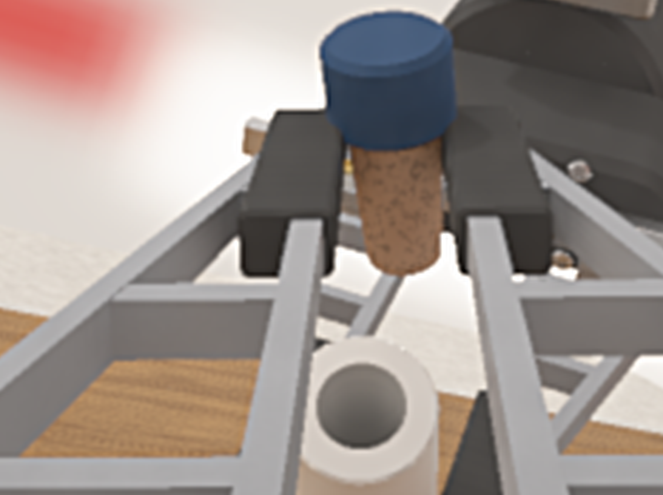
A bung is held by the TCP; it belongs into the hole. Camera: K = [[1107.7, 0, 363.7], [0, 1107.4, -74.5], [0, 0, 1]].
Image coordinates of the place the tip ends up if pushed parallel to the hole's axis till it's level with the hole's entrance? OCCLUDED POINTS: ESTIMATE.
(405, 328)
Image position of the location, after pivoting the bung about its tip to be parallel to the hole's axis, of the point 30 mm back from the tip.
(403, 95)
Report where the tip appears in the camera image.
(404, 251)
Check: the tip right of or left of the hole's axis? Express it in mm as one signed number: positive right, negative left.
6.5
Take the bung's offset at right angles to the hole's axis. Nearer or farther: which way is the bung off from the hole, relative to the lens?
Farther
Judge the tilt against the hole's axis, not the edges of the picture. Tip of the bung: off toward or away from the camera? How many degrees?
Toward, 16.0°
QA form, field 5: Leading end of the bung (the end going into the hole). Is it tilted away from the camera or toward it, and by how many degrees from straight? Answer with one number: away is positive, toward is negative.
-16.0°
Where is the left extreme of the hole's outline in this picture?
(315, 406)
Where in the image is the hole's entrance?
(361, 405)
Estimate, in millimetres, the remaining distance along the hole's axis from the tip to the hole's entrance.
18.1 mm
